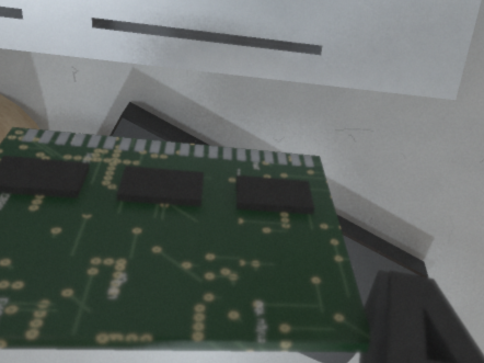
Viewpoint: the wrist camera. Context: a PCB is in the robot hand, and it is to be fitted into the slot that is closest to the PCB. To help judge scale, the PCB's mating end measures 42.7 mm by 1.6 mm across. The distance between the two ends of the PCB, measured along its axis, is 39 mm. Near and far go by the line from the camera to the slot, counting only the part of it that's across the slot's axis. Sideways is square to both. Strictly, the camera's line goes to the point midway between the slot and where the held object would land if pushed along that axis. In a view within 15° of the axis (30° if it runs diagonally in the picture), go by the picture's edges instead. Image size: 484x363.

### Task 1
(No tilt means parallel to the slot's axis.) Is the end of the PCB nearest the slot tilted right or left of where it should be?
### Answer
left

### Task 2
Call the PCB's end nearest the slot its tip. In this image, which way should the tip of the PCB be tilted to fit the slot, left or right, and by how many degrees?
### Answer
Right, 5.6 degrees

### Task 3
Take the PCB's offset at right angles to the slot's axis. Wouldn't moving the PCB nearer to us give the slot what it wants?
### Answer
Yes

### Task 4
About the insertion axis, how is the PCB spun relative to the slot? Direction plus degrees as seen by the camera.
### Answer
CW 3.0°
